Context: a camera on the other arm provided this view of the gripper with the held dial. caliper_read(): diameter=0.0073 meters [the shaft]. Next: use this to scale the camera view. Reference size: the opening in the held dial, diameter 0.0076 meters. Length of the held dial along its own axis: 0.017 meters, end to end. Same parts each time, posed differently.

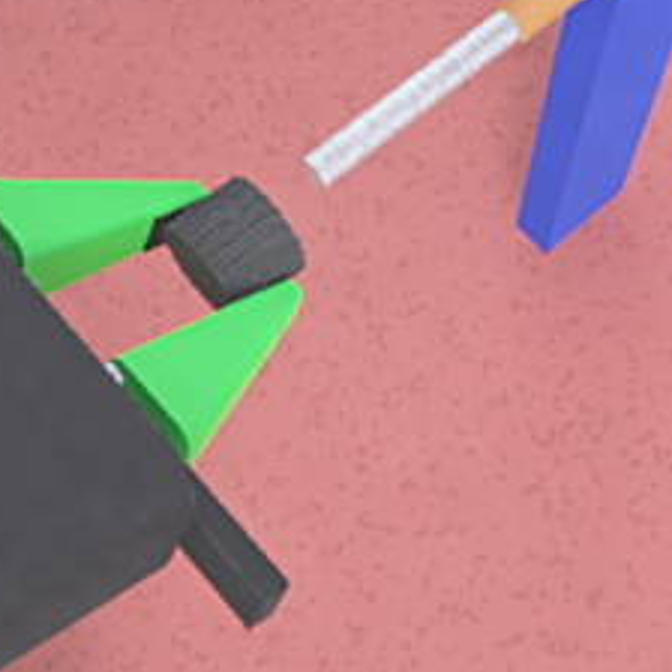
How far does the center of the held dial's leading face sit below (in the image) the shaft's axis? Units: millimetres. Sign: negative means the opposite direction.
2
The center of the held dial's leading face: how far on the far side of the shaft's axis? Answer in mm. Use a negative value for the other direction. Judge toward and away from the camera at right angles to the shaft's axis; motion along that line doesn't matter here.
0
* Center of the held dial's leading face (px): [269, 222]
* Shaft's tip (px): [313, 174]
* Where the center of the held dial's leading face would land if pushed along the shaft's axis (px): [320, 183]

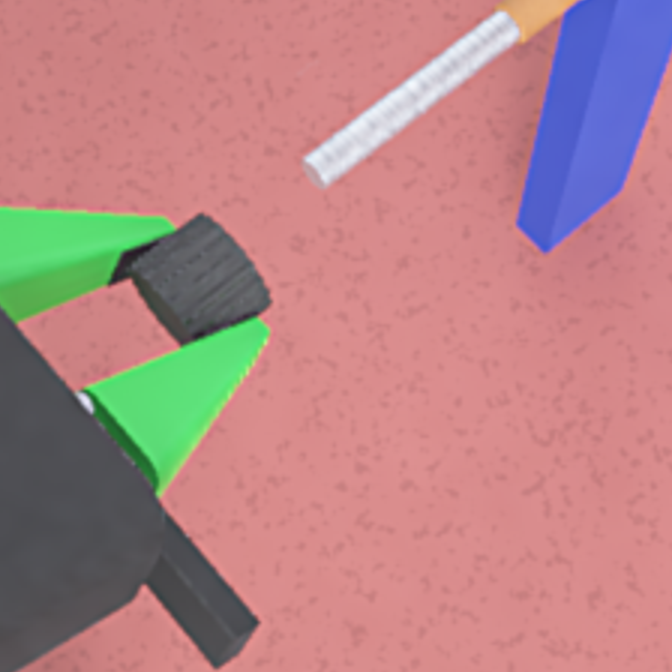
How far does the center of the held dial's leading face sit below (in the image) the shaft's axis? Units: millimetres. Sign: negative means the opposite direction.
4
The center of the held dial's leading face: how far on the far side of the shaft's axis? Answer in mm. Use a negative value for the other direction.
-1
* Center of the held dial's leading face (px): [234, 259]
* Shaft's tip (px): [313, 174]
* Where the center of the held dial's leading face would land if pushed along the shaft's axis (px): [326, 189]

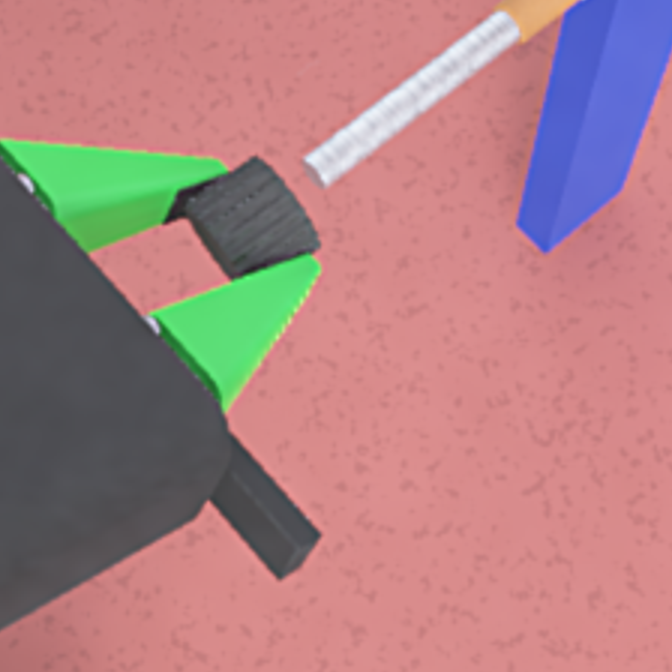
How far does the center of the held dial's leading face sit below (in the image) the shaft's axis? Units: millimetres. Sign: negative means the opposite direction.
1
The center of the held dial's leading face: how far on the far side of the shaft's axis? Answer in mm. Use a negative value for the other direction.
2
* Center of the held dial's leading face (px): [287, 201]
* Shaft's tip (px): [313, 174]
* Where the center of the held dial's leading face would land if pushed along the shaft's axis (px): [313, 181]
